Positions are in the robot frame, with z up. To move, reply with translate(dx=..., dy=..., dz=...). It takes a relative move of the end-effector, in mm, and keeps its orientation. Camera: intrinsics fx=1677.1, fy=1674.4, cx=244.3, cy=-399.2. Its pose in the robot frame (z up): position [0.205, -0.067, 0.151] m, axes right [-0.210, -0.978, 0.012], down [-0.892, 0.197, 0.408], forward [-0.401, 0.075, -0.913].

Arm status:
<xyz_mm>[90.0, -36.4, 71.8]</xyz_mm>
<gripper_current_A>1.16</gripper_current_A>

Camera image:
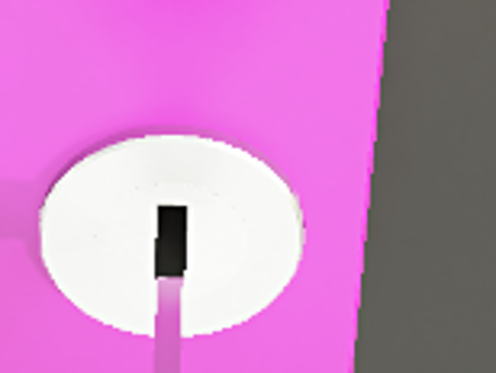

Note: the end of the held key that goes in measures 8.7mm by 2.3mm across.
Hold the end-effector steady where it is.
translate(dx=0.0, dy=0.0, dz=0.0)

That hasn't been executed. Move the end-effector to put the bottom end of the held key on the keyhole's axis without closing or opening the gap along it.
translate(dx=-0.3, dy=0.1, dz=0.0)
